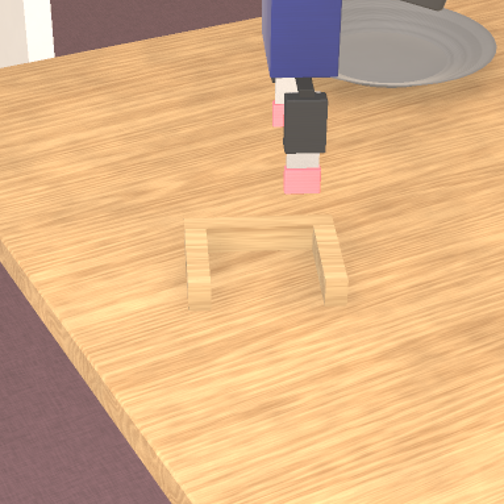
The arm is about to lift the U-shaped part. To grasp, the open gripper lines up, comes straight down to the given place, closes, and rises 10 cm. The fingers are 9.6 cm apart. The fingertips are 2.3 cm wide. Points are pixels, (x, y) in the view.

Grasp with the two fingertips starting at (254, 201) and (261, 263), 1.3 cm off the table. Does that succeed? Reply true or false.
true
